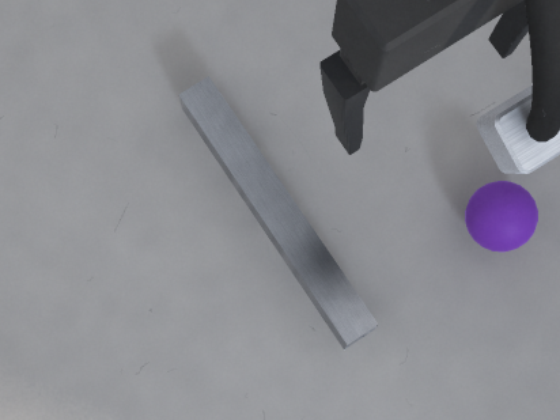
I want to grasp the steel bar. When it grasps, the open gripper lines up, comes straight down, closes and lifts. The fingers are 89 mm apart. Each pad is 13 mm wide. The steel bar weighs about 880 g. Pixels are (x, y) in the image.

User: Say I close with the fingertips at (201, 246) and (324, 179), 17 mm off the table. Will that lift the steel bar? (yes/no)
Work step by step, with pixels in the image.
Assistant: Way in: clear.
The fingers overlap it by 9 mm from their tips.
Width at the pads: 23 mm
Once gripped, the pads press on it head-on.
Weight: about 880 g
Center of mass: (275, 211), 2 mm horizontally from the middle of where it's gripped
The pads can hold that.
Answer: yes
